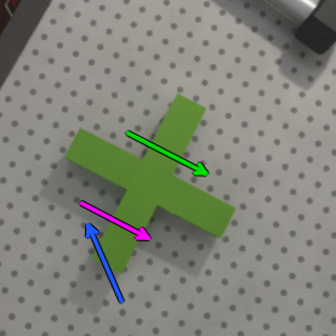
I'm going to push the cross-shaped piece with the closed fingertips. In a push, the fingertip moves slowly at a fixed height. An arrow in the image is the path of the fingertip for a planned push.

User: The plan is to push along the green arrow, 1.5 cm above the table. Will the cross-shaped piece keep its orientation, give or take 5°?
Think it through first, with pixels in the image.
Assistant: The push goes from (127, 133) to (205, 173).
In the image, it goes mostly right.
The center of mass is at (149, 183).
The push's line passes above the center of mass.
Pushing right, above the center of mass, turns it clockwise.
Answer: No
